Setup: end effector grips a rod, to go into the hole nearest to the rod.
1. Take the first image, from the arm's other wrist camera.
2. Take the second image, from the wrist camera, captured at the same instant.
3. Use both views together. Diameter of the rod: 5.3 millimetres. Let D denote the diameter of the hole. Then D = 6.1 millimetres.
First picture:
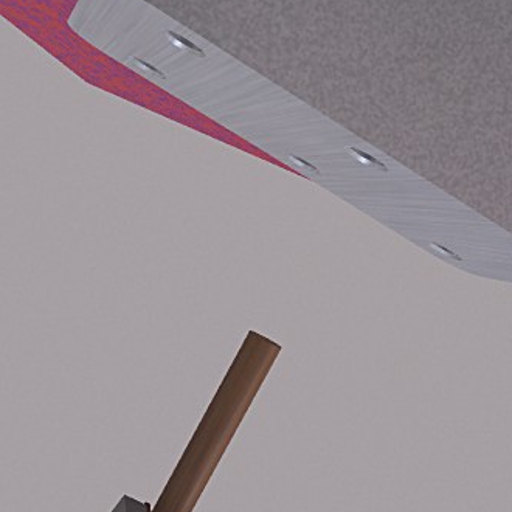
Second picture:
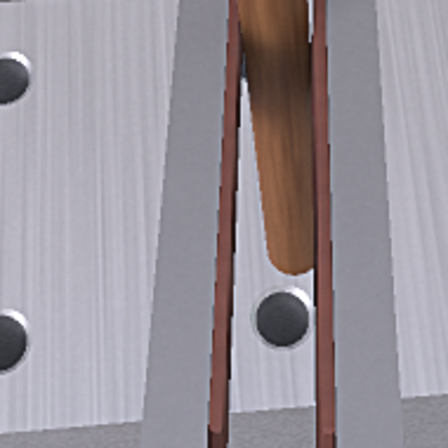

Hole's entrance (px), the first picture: (366, 159)
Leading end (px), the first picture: (265, 339)
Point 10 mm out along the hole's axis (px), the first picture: (332, 219)
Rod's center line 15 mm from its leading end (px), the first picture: (217, 428)
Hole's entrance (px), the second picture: (282, 317)
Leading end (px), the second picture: (294, 248)
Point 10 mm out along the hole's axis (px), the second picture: (283, 288)
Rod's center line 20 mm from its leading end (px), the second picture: (286, 150)
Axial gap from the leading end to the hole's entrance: 30.1 mm
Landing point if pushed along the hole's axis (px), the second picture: (290, 342)
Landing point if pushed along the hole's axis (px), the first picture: (369, 156)
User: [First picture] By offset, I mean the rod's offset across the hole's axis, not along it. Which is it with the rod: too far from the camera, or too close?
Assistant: Too close to the camera, 2.8 mm.
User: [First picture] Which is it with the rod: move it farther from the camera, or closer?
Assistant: Move it farther from the camera, 2.8 mm.
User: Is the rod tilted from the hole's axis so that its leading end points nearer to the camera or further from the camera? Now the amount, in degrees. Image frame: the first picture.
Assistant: 5 deg nearer
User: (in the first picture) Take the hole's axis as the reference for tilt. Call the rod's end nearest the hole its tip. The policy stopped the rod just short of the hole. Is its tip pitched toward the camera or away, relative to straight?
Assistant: Its tip is pitched toward the camera.
